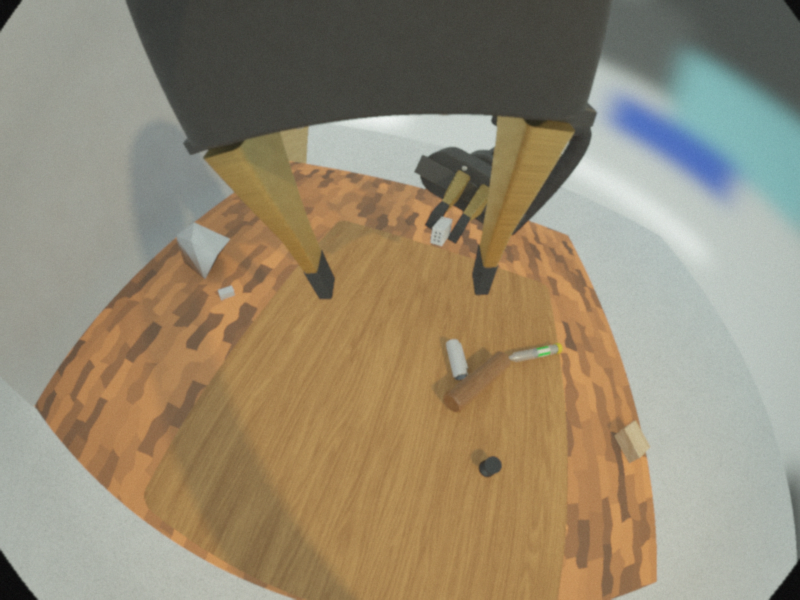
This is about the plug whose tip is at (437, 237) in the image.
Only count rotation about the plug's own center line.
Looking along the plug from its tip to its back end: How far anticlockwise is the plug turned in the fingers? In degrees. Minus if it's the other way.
18

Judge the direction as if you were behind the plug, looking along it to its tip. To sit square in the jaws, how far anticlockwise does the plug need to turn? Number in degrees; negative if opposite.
18

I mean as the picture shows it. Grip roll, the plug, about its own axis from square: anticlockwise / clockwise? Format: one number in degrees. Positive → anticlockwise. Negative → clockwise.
18

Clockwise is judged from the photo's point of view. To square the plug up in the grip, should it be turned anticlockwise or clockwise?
Clockwise
